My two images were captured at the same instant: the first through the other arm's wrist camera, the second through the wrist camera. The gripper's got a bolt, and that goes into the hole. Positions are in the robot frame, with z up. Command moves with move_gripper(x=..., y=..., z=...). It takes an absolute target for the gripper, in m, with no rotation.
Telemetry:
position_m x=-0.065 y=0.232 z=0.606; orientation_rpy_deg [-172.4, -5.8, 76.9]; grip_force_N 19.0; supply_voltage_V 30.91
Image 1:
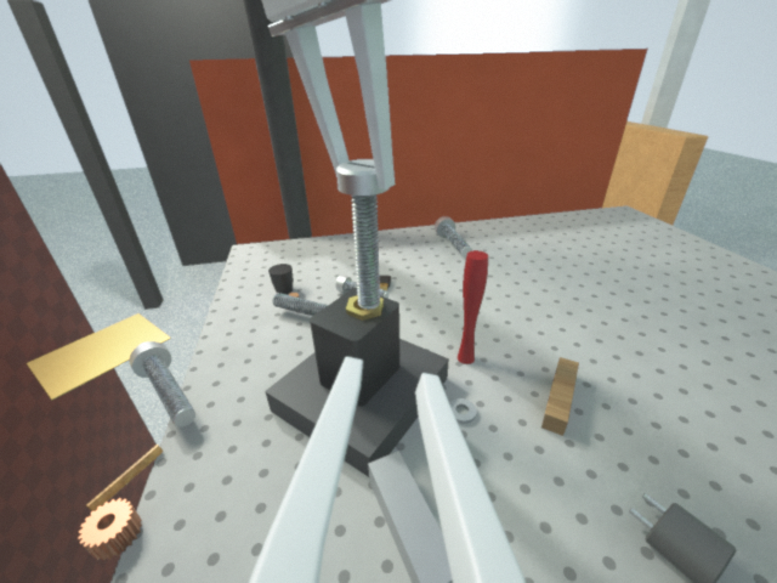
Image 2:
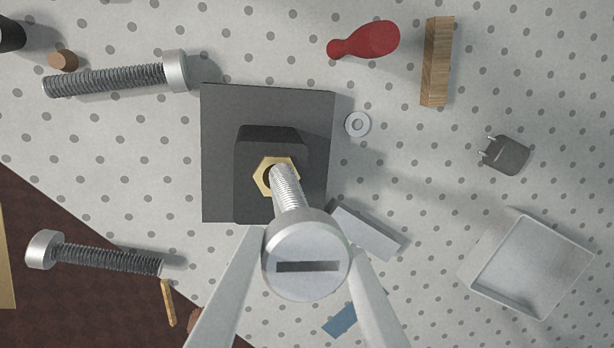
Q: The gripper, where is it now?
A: x=-0.065 y=0.232 z=0.606
